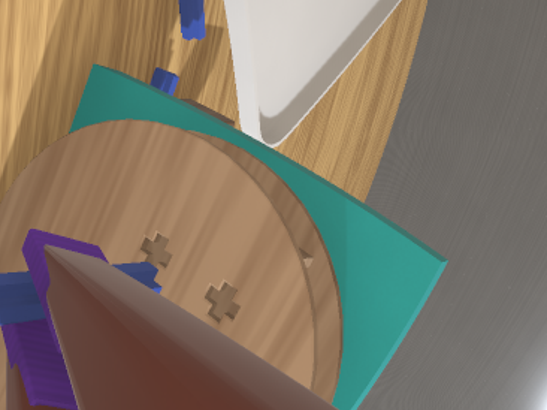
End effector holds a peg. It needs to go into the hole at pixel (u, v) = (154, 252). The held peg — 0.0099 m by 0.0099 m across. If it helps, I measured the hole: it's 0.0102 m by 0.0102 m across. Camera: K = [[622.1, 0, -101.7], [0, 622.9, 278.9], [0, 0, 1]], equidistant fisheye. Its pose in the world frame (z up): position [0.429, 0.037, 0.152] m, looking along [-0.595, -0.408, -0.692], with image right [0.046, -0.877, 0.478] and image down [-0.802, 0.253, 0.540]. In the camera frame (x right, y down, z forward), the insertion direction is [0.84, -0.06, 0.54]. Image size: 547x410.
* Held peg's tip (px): (146, 282)
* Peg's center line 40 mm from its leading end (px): (36, 295)
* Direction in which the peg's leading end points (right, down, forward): [0.84, -0.06, 0.54]
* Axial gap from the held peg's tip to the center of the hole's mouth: 17 mm
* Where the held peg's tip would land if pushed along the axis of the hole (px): (181, 278)

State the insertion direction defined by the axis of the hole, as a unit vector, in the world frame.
[-0.23, -0.97, 0.00]

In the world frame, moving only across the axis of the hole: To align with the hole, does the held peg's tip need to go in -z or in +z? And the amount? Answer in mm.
-z, 11 mm

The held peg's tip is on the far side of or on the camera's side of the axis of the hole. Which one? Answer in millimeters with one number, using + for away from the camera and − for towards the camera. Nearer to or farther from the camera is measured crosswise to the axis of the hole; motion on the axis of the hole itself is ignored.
-8

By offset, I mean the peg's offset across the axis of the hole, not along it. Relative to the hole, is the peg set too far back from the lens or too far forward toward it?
Too far forward toward the lens, 8 mm.

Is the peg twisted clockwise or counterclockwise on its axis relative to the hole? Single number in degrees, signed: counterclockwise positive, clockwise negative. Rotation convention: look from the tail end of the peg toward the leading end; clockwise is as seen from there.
0

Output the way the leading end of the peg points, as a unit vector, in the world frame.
[-0.23, -0.97, -0.01]

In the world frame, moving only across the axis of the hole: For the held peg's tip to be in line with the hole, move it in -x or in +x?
+x

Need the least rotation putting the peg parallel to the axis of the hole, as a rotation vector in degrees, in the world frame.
[0, 0, 0]
